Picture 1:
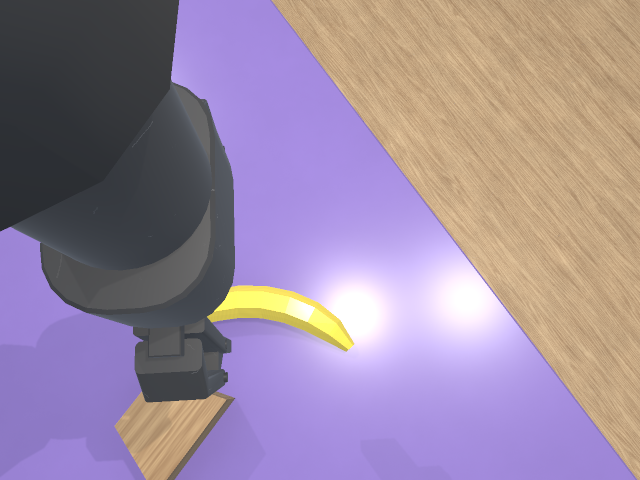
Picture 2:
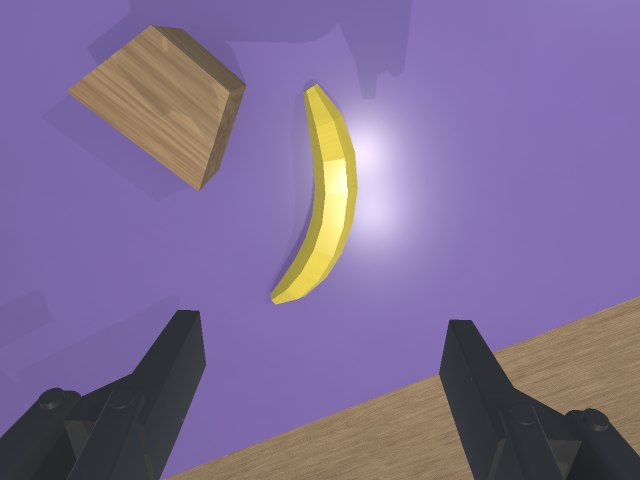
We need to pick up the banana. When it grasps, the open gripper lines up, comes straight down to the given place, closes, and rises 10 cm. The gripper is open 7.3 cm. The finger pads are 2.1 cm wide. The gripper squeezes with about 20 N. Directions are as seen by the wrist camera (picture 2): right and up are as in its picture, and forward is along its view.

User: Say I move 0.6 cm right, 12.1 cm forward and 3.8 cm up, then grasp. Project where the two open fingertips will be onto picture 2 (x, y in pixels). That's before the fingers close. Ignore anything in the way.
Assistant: (271, 227) and (393, 231)

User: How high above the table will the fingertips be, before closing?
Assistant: 2.6 cm

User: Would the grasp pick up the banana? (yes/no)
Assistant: no
